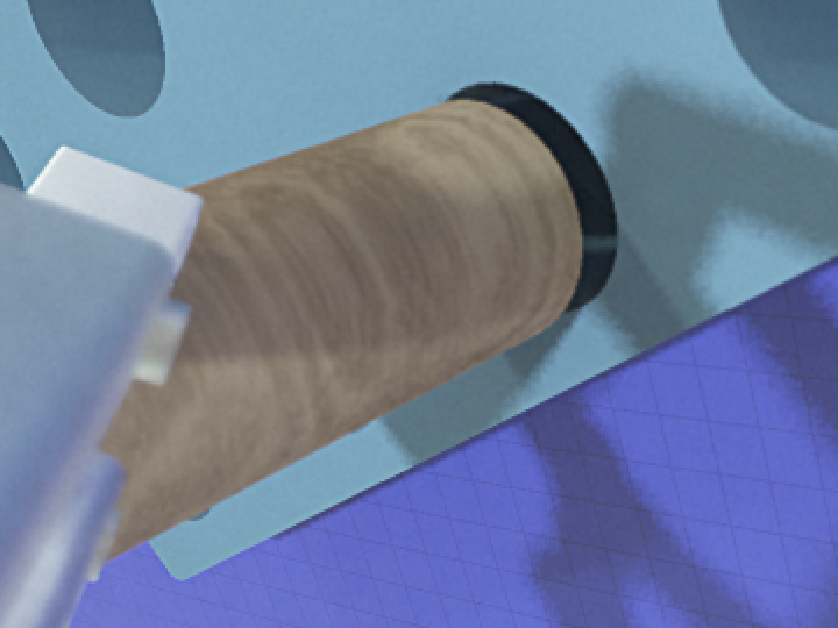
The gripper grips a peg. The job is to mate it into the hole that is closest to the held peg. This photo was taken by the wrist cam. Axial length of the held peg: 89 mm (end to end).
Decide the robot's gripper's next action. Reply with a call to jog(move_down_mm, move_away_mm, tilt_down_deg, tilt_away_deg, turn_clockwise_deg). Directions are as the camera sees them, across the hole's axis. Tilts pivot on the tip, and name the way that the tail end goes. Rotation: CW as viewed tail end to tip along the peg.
jog(-0.1, -2.0, 5, 6, 0)
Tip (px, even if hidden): [488, 220]
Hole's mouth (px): [518, 201]
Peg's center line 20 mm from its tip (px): [365, 272]
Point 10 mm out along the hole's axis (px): [459, 236]
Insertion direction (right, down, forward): [0.59, -0.47, 0.66]
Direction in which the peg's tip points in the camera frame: [0.56, -0.36, 0.75]
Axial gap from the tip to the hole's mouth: 3 mm
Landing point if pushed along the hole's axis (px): [508, 208]
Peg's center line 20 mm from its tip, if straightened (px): [362, 294]
